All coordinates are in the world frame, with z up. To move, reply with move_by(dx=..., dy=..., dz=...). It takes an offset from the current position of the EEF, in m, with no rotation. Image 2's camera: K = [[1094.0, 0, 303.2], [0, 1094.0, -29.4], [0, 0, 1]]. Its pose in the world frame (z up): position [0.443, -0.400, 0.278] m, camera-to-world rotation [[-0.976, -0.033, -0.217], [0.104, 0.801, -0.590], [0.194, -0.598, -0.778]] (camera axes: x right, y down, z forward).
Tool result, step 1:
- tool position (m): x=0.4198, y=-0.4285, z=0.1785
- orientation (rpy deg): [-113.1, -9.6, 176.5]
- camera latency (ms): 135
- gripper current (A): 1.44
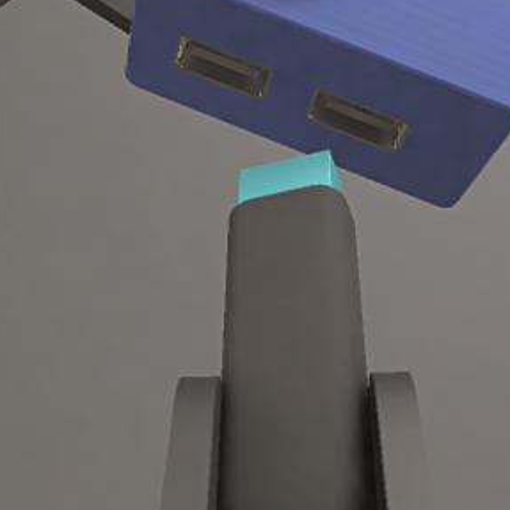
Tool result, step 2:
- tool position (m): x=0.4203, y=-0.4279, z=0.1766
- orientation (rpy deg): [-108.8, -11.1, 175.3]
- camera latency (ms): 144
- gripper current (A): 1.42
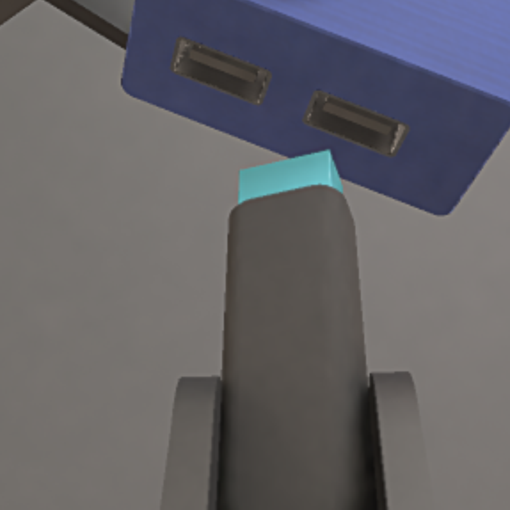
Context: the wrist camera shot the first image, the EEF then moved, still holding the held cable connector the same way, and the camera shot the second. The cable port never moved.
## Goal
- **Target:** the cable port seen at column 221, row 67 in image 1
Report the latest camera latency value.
144 ms
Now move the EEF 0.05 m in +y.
move_by(dx=0.0000, dy=0.0500, dz=0.0000)
